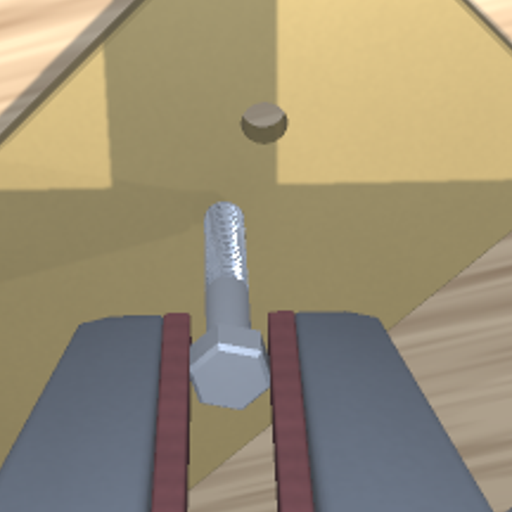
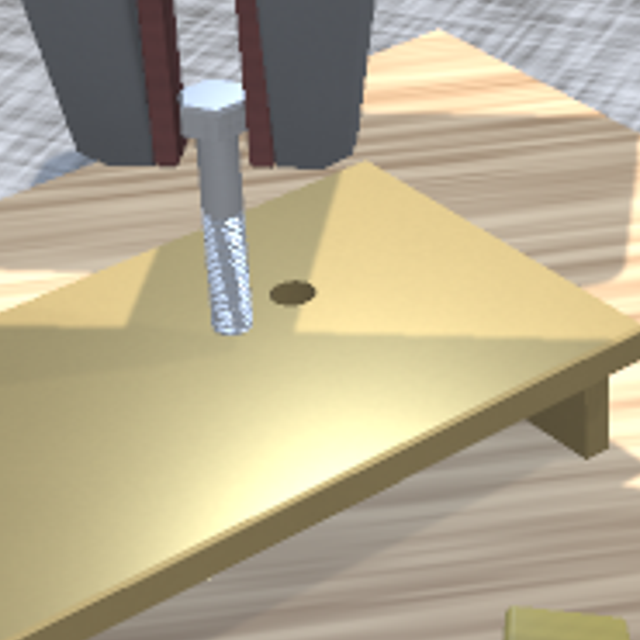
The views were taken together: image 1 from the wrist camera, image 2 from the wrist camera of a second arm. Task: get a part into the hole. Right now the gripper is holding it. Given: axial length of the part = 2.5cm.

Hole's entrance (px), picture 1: (264, 123)
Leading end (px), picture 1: (224, 217)
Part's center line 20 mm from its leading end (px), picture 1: (229, 344)
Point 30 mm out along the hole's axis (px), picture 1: (281, 308)
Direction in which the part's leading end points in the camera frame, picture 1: [-0.04, -0.44, 0.90]
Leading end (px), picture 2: (232, 325)
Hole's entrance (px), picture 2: (293, 293)
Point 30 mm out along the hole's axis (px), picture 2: (271, 17)
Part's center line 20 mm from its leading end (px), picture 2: (217, 139)
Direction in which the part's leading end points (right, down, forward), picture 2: [0.02, 0.89, 0.46]
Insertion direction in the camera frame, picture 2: [0.03, 0.89, 0.46]
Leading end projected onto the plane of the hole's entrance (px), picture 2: (234, 344)
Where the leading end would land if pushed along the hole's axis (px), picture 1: (223, 206)
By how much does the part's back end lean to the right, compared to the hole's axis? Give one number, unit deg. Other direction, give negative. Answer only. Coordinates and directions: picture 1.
1
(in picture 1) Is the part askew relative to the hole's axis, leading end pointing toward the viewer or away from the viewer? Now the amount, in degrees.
0 degrees
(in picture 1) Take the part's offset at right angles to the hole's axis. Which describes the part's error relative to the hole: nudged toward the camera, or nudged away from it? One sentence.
It's nudged away from the camera.
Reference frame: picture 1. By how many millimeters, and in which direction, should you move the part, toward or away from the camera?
9.2 mm toward the camera
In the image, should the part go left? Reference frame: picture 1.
No
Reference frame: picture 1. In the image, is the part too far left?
Yes
